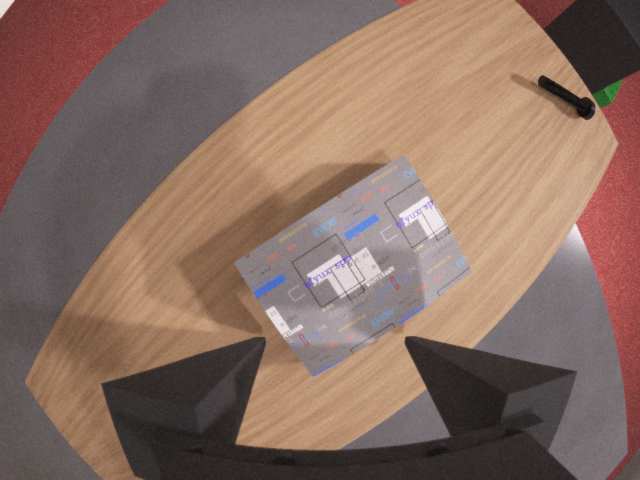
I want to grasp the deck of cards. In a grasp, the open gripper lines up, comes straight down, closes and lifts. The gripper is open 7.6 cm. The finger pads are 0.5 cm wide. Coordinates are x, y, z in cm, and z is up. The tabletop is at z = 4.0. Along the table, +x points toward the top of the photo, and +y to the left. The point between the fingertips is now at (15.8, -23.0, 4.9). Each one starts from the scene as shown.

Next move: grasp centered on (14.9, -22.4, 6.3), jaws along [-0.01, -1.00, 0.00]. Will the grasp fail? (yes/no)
yes

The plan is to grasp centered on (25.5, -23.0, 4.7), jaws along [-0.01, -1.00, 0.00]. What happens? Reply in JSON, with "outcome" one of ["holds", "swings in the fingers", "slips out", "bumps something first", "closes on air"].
{"outcome": "slips out"}
